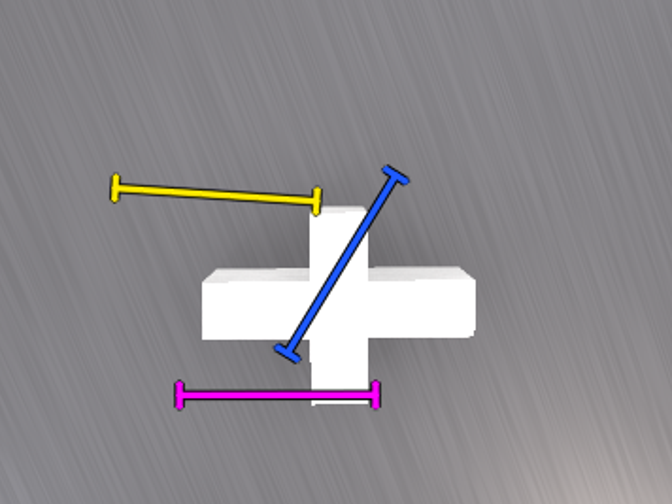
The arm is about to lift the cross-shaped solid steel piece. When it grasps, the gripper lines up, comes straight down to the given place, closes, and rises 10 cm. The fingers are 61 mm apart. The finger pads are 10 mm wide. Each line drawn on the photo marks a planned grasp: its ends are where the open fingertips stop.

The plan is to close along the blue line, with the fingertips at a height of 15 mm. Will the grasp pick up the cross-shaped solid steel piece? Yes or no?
Yes
